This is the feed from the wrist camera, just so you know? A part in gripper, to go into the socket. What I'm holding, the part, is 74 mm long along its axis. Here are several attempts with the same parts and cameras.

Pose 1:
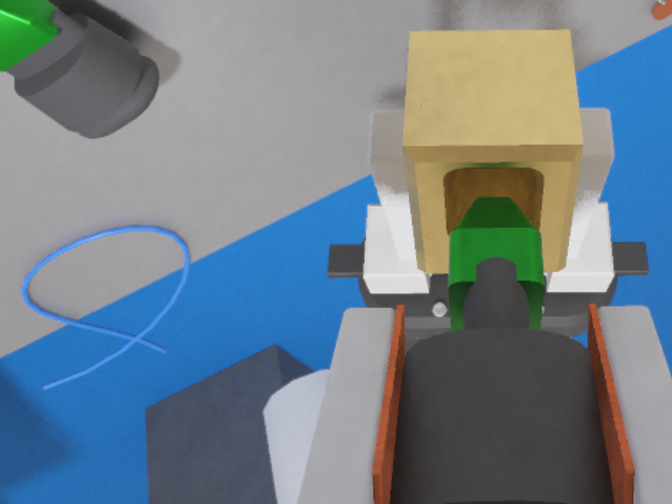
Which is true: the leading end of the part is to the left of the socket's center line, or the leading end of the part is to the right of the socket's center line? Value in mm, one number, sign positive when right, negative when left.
0
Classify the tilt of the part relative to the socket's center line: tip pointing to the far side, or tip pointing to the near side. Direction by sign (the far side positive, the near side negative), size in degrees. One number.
0
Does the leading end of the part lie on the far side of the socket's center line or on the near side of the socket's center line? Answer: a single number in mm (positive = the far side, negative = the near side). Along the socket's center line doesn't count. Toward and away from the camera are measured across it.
0
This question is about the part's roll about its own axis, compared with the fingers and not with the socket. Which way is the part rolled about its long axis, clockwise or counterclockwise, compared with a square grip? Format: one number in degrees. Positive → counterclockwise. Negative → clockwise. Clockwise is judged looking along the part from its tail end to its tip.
0

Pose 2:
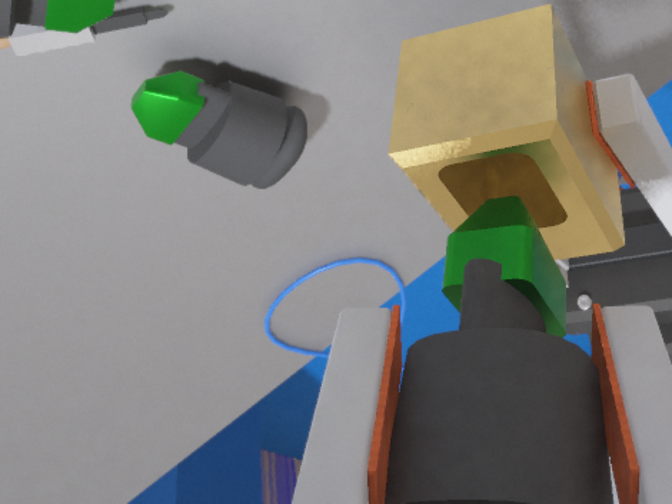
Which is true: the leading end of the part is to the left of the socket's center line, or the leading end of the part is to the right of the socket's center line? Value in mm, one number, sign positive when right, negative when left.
1
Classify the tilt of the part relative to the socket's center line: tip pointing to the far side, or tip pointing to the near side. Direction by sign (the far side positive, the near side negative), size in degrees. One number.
0
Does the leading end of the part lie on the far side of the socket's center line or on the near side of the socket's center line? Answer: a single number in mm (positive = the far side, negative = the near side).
3
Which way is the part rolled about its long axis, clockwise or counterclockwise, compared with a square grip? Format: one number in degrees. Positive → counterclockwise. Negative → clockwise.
20

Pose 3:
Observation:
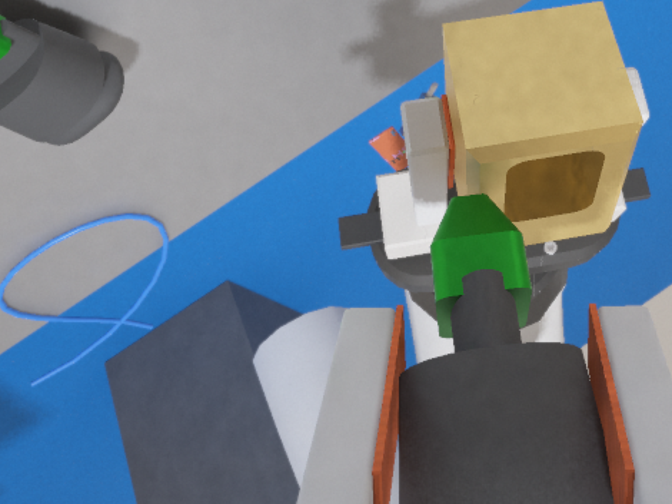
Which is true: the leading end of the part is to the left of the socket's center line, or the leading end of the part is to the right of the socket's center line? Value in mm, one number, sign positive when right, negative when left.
-18
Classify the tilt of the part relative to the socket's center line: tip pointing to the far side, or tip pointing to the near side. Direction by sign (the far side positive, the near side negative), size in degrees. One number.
-1
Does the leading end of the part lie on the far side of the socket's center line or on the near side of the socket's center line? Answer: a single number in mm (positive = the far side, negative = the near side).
-4
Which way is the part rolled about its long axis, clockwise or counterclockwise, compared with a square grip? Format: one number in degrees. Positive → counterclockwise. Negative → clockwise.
-1

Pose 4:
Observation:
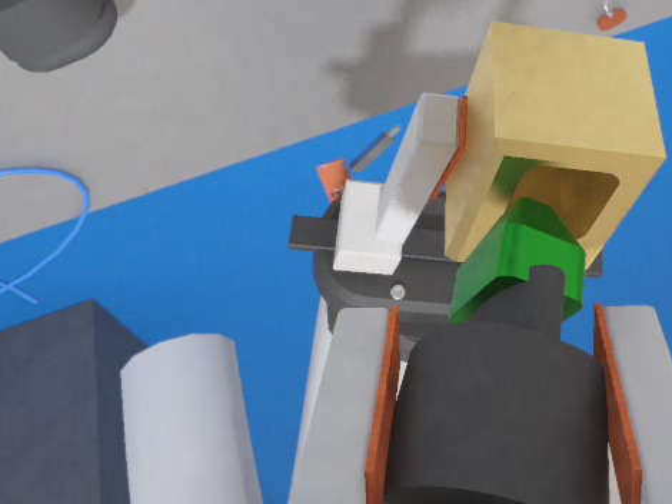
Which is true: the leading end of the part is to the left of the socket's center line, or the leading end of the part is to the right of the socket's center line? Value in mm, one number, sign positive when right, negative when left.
-7
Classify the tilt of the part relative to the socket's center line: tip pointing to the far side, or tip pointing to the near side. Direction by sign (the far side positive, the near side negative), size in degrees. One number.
3
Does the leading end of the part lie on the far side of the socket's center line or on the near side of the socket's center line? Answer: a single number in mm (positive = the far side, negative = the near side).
-2
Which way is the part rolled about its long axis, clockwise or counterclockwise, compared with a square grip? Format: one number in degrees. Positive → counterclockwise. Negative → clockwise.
-25

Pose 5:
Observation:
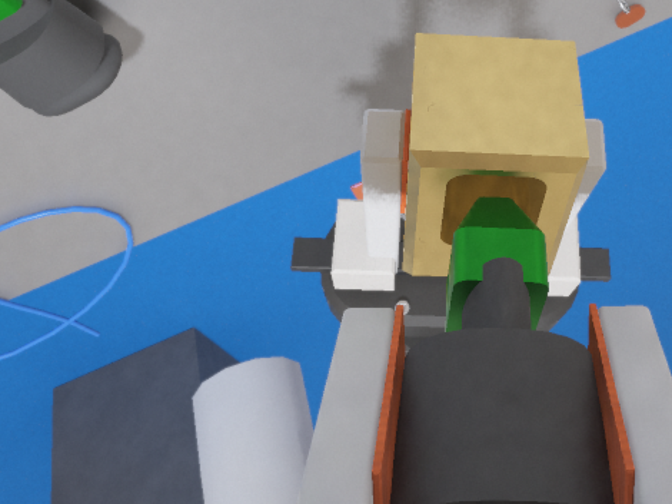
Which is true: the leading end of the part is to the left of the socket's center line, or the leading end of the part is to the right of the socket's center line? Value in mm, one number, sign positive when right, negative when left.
0
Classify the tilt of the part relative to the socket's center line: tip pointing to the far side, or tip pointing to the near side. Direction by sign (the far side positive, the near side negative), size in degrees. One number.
1
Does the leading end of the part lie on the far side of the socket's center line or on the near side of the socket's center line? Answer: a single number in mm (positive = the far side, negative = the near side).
-1
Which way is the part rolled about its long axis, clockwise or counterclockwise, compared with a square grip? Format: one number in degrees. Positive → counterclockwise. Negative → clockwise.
-6

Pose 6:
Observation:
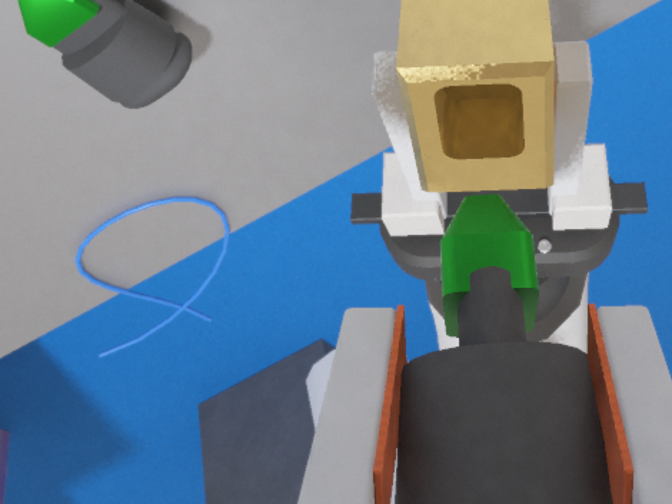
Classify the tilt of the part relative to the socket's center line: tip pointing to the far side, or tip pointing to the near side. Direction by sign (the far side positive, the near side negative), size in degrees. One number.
-6
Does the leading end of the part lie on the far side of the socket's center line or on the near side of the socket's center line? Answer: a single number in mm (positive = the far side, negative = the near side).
-10
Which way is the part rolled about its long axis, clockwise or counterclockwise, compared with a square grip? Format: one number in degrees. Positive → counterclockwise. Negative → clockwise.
0

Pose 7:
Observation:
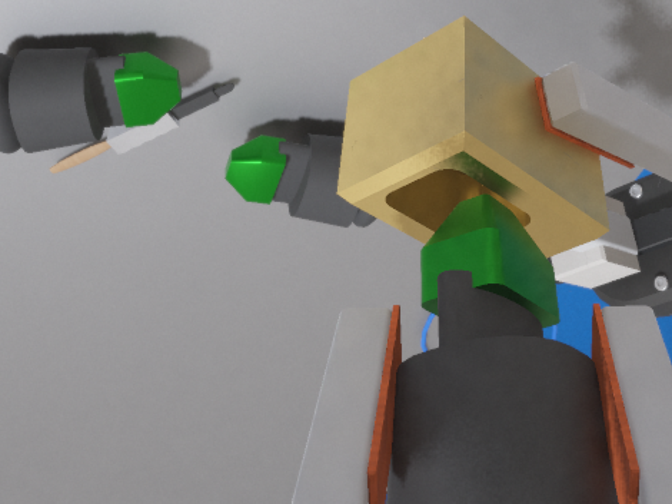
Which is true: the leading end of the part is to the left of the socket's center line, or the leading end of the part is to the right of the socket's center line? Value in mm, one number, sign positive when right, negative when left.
6
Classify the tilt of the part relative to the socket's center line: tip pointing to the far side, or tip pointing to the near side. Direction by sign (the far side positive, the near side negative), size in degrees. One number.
-4
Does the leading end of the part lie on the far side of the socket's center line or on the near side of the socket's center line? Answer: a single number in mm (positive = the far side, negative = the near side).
-5
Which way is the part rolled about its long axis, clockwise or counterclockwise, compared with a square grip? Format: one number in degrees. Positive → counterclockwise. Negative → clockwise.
31

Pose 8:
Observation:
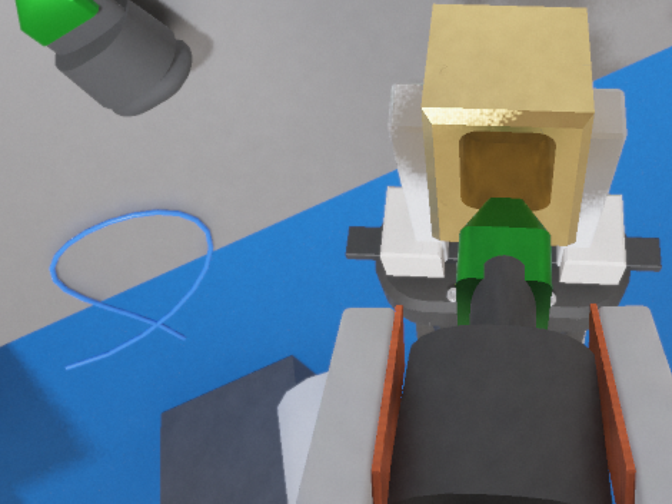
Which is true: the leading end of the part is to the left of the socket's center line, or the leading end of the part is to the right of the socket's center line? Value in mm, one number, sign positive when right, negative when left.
0
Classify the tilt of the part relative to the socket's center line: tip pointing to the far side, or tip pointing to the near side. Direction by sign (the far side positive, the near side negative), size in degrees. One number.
0
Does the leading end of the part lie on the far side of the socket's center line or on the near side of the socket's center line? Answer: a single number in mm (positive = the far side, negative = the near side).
0
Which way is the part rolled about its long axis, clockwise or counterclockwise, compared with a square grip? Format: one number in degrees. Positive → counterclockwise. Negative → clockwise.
0
